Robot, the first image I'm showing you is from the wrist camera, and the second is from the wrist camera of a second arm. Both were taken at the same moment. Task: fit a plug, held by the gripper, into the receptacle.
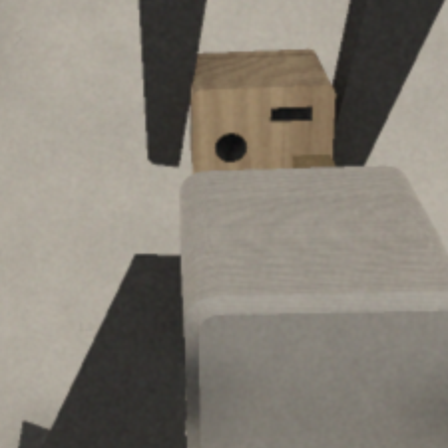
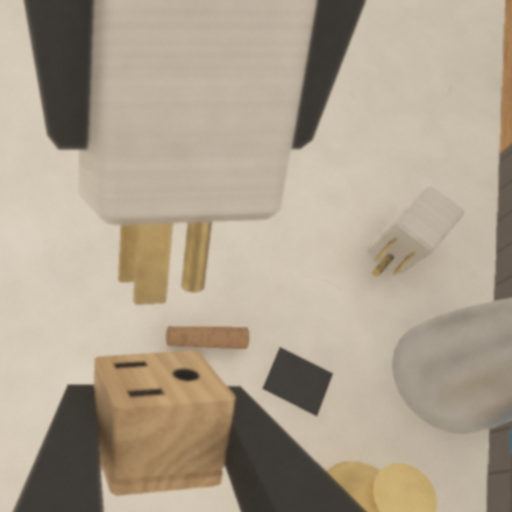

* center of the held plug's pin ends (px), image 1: (278,193)
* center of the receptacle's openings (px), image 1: (262,146)
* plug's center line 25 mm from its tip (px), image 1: (297,267)
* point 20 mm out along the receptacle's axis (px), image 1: (274,193)
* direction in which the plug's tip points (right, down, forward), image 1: [0.06, -0.43, 0.90]
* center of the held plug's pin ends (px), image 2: (164,290)
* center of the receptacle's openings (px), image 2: (160,376)
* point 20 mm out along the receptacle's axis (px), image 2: (168,291)
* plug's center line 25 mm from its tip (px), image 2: (175,164)
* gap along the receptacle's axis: 20.2 mm
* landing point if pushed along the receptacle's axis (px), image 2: (157,376)
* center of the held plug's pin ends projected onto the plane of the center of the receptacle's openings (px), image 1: (266,146)
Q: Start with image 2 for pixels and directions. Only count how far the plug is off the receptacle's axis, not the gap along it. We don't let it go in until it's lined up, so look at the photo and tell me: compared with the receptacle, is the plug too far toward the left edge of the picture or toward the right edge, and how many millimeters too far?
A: Toward the left edge, 0.6 mm
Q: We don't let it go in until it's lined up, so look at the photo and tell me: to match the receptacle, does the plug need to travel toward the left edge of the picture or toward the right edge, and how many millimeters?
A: Toward the right edge, 0.6 mm
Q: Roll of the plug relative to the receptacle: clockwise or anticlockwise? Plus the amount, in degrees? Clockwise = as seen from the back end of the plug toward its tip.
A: 0 degrees
